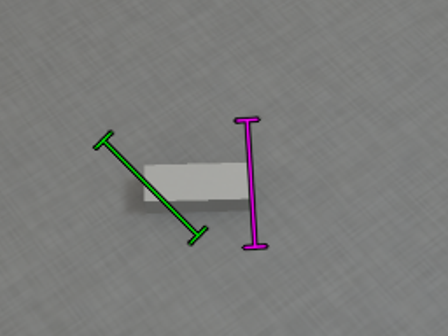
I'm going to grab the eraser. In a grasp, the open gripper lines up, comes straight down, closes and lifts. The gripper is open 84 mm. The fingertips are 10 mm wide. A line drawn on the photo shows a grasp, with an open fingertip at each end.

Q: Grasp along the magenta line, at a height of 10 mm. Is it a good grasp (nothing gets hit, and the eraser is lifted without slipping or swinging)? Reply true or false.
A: true
